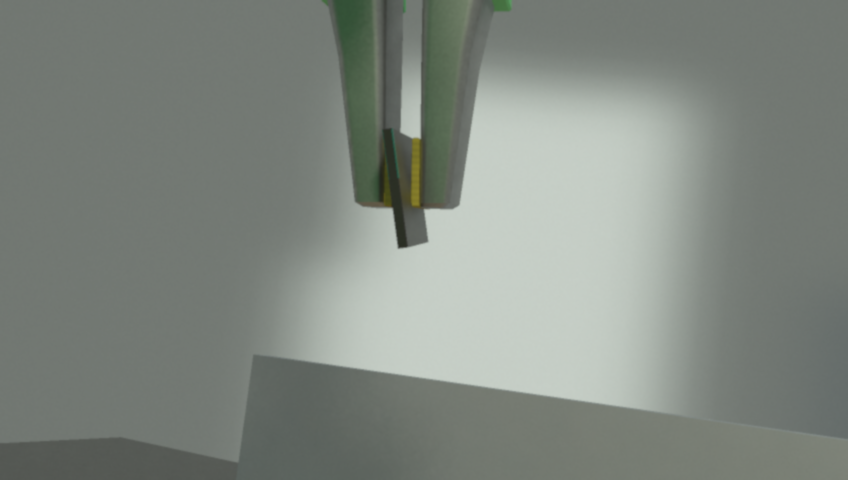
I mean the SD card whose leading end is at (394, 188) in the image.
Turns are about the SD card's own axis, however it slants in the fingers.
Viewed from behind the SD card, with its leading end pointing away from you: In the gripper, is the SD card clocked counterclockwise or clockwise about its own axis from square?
Clockwise
